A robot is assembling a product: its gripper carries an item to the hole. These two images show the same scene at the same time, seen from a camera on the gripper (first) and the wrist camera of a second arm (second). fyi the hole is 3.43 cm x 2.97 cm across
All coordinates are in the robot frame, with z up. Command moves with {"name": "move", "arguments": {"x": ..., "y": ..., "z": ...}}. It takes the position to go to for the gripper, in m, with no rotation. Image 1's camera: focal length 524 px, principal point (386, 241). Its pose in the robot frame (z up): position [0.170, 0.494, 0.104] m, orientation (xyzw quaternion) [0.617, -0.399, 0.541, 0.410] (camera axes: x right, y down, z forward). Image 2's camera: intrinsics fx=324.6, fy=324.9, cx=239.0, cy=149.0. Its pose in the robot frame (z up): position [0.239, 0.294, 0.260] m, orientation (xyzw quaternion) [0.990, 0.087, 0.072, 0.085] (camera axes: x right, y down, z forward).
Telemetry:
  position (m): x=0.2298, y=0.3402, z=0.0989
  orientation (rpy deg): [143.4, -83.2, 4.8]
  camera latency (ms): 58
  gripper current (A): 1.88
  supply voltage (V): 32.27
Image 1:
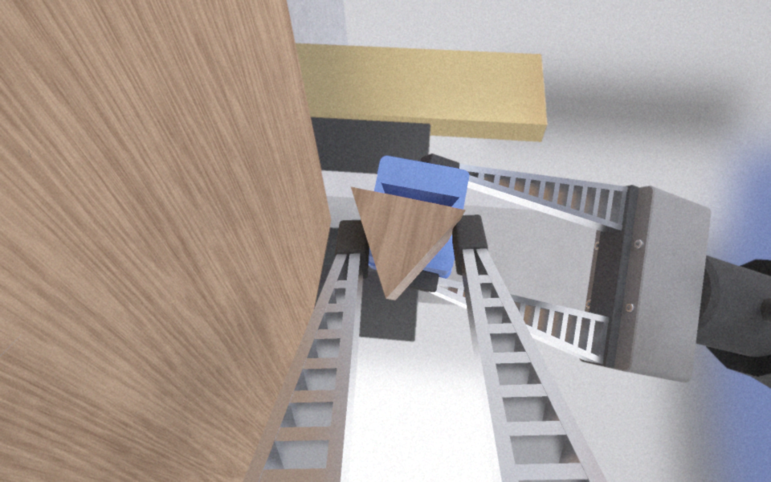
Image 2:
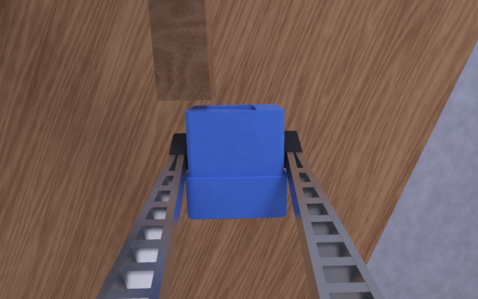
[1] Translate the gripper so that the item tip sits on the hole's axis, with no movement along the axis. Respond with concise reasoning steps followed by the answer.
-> Now at x=0.2298, y=0.3402, z=0.0989
Move by x=0.0189, y=0.0040, z=0.0032
x: 0.2298 + 0.0189 = 0.2487
y: 0.3402 + 0.0040 = 0.3442
z: 0.0989 + 0.0032 = 0.1021
Answer: {"name": "move", "arguments": {"x": 0.2487, "y": 0.3442, "z": 0.1021}}
